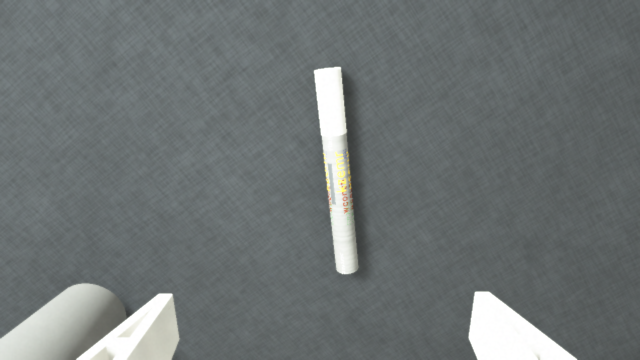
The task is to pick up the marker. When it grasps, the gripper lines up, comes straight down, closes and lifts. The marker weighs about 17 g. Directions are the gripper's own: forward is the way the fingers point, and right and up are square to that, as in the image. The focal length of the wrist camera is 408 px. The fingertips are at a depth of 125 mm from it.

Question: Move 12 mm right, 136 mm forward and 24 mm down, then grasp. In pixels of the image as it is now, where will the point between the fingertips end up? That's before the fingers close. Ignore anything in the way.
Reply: (342, 209)

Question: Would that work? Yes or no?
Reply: No

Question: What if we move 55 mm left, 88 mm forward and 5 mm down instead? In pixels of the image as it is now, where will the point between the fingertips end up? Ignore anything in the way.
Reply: (216, 214)

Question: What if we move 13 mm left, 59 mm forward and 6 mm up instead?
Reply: (294, 217)

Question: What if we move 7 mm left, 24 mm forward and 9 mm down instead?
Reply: (303, 293)

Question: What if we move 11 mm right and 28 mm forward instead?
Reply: (353, 267)
